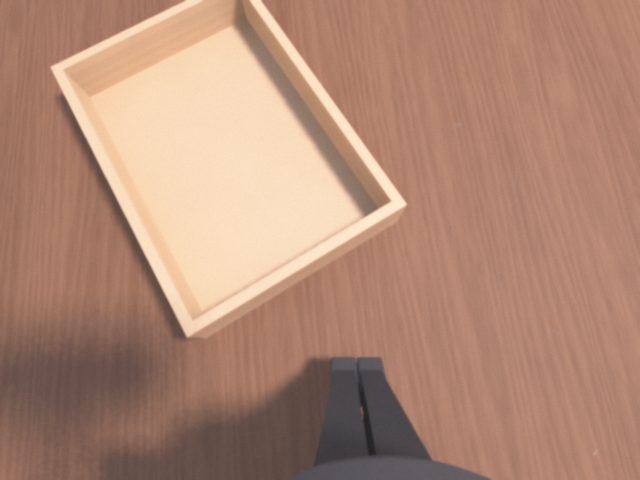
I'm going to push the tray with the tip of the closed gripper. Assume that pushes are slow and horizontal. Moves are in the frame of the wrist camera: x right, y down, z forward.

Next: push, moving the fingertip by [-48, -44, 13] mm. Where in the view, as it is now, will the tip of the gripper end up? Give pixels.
[229, 240]

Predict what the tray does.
It slides, and turns clockwise by about 10° (seen from above).

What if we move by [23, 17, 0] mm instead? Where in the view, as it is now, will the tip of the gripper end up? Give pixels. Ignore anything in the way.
[421, 411]

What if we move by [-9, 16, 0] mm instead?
[329, 409]
